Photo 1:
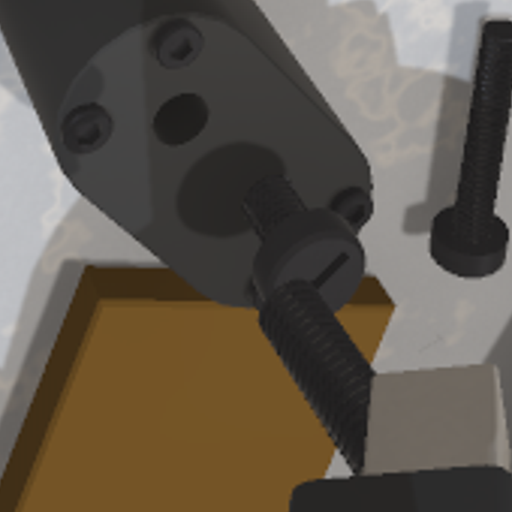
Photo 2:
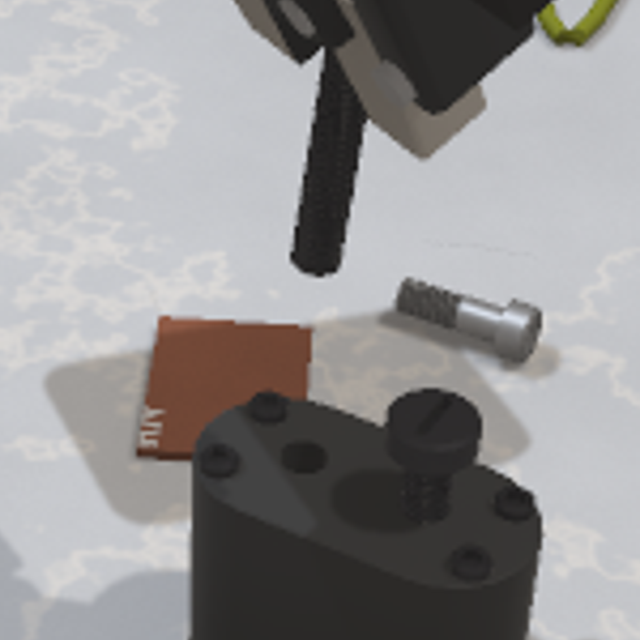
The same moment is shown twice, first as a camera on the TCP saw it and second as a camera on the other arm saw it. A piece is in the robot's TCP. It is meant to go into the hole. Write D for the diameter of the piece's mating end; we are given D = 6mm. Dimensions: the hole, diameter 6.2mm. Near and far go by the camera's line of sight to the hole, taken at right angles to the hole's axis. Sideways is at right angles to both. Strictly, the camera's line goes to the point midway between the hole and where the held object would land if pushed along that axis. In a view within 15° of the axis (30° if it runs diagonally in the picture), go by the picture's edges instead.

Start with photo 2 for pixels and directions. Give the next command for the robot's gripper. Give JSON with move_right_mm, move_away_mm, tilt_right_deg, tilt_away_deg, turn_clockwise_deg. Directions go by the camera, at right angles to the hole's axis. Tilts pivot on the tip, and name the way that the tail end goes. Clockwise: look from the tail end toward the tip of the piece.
{"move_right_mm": 0.0, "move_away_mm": 0.0, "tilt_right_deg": -5, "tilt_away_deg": 0, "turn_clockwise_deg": 0}
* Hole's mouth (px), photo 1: (181, 119)
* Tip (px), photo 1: (286, 305)
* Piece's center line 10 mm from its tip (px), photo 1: (339, 383)
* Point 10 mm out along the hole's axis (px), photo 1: (212, 175)
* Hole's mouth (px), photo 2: (303, 457)
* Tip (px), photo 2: (315, 262)
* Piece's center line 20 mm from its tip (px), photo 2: (340, 115)
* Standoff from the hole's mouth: 29.6 mm
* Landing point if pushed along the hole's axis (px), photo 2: (303, 457)
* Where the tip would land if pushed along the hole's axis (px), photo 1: (181, 119)

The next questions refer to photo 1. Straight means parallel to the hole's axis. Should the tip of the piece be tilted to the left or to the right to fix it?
The tip should be tilted to the right.

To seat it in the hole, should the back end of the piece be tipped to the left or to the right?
left
